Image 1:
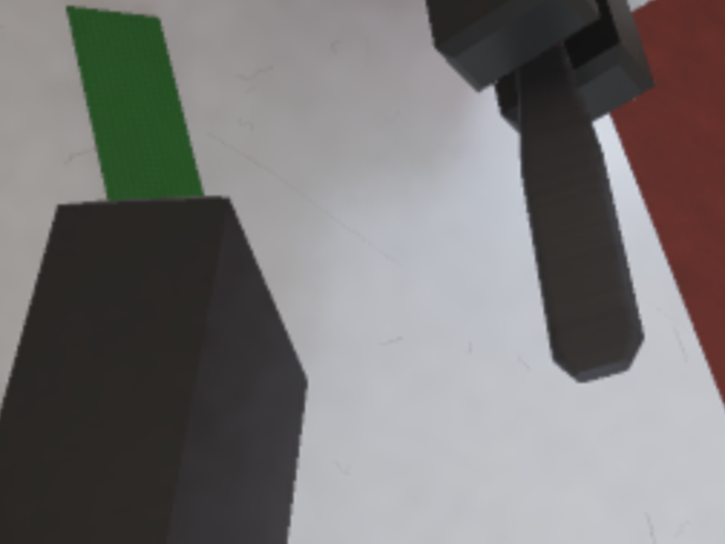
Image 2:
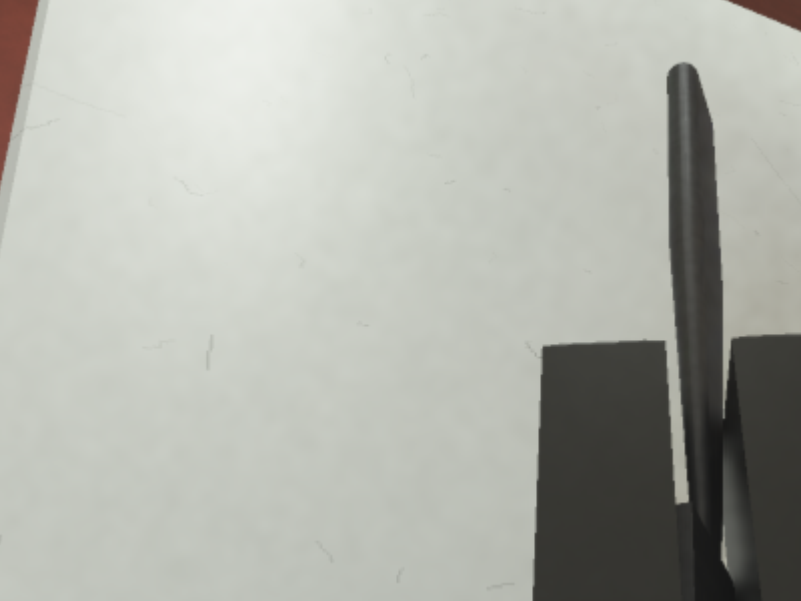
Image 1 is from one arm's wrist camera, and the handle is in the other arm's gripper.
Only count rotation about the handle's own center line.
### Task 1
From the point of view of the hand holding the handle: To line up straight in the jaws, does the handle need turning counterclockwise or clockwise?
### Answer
Clockwise
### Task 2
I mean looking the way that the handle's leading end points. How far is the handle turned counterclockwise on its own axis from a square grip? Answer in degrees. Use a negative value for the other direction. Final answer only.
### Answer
+17
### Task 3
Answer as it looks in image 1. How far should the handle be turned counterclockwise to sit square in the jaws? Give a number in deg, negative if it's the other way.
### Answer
+17
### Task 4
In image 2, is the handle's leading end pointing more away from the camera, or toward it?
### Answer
Away
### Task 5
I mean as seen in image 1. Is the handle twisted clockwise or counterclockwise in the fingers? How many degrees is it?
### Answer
17° clockwise
